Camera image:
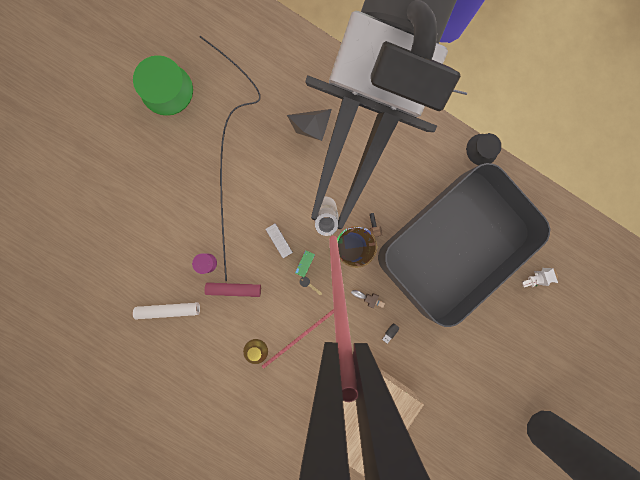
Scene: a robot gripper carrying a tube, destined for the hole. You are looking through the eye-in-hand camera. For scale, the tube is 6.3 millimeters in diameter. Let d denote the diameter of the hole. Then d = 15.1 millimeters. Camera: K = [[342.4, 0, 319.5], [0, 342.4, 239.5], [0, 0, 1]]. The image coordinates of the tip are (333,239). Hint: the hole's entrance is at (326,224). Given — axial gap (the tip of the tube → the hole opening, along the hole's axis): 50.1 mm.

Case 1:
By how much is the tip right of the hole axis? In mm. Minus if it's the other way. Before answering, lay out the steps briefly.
Tip at (333,239), hole at (326,224)
Gap along the axis ≈ 50.1 mm
Pushed straight in, it lands at (331,225)
Its miss has a component of 4.9 px right
Scale that way ≈ 1.06 px/mm
Offset = 4.9 / 1.06 = 4.6 mm
Final answer: 4.6

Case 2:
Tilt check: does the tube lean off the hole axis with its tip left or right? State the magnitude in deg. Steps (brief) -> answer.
Tip at (333,239)
50 mm back along its center line: (335,262)
If it were straight, that would be at (335,259)
The difference has a component of 0.0 px right
At about 1.52 px/mm, that's 0.0 / 1.52 = 0.0 mm
Its tail end leans asin(0.0 / 50) = 0° that way
Final answer: 0°

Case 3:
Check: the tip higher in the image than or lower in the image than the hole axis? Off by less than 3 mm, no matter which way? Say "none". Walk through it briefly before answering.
Tip at (333,239), hole at (326,224)
Gap along the axis ≈ 50.1 mm
Pushed straight in, it lands at (331,225)
Its miss has a component of 0.4 px down in the image
Scale that way ≈ 1.04 px/mm
Offset = 0.4 / 1.04 = 0.4 mm
Final answer: none

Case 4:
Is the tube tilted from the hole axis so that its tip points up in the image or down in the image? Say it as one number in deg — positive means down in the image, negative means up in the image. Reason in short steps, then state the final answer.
Tip at (333,239)
50 mm back along its center line: (335,262)
If it were straight, that would be at (335,259)
The difference has a component of 3.1 px down in the image
At about 1.44 px/mm, that's 3.1 / 1.44 = 2.2 mm
Its tail end leans asin(2.2 / 50) = 3° that way, so its tip points up in the image
Final answer: -3

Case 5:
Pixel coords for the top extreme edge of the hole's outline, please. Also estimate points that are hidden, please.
(326,216)

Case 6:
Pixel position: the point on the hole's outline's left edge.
(318,224)

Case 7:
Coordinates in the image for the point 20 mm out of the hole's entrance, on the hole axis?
(326,229)

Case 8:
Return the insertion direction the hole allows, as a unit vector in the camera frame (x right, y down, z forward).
[0.01, -0.27, 0.96]

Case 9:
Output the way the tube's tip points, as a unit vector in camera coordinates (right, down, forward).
[0.01, -0.31, 0.95]

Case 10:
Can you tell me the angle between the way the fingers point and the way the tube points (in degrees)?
3°

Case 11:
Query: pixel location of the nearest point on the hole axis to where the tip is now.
(327,238)
